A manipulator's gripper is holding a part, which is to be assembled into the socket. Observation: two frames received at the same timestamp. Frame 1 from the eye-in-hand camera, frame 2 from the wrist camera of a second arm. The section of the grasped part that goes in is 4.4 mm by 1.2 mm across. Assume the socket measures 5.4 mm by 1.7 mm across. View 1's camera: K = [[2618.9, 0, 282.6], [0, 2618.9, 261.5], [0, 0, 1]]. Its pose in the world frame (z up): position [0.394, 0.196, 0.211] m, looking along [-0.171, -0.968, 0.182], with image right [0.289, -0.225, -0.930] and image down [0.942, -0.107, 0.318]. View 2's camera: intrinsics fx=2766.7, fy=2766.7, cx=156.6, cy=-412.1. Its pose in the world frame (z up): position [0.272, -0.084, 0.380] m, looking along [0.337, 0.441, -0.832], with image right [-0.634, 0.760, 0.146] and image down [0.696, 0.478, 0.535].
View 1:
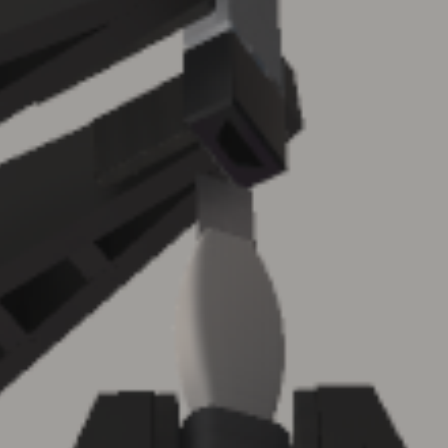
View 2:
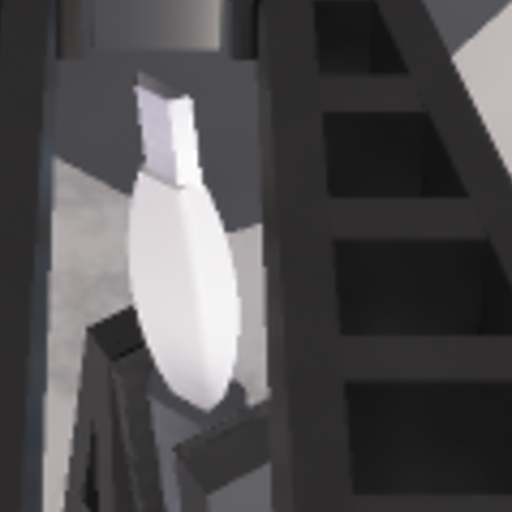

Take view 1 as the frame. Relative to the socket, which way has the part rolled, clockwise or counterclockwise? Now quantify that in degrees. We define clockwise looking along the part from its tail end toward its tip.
counterclockwise, 39°
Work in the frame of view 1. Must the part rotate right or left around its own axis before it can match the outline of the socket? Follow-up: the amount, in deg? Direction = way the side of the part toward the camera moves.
right, 39°
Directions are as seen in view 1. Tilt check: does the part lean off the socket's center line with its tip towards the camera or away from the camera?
away
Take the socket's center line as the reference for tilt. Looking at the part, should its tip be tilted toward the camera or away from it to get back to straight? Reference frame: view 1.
toward
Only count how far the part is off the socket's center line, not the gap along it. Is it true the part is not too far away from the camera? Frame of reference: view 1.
No
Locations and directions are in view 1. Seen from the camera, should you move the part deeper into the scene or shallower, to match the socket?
Shallower
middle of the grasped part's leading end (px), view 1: (221, 186)
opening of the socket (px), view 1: (236, 148)
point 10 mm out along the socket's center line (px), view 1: (239, 237)
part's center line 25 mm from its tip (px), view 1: (232, 397)
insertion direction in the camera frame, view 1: [-0.04, -0.67, 0.74]
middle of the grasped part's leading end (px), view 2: (157, 88)
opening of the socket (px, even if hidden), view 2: (157, 30)
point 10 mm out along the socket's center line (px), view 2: (157, 149)
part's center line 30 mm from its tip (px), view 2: (197, 396)
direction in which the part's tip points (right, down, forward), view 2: [-0.09, -0.83, -0.56]
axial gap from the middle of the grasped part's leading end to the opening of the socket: 3.6 mm
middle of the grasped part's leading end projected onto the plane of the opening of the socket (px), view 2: (157, 44)
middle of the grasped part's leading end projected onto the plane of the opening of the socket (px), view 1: (220, 155)
